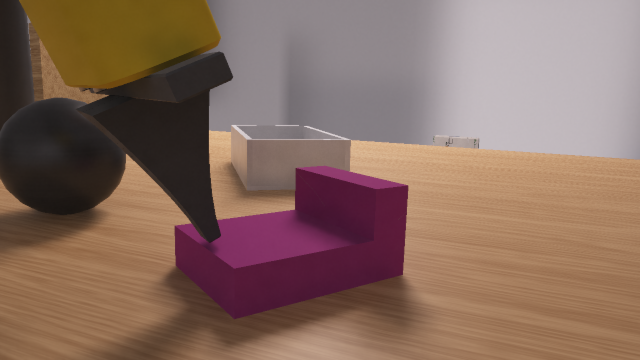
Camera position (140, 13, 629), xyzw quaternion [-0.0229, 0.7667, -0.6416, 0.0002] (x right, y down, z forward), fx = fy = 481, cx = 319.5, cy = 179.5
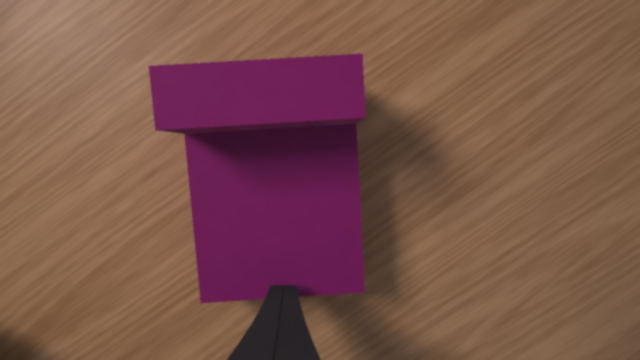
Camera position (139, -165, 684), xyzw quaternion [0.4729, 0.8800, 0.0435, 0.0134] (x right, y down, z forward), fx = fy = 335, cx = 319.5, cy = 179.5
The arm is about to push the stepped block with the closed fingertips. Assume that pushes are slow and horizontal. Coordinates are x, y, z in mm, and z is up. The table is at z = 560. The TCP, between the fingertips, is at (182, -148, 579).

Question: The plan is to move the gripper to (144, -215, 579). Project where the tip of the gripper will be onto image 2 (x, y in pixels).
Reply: (165, 70)

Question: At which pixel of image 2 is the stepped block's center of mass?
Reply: (275, 171)

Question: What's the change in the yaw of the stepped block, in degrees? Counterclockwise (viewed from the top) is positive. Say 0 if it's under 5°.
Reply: -22

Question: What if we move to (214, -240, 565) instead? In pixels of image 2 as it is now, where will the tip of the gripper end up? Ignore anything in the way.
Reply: (19, 209)
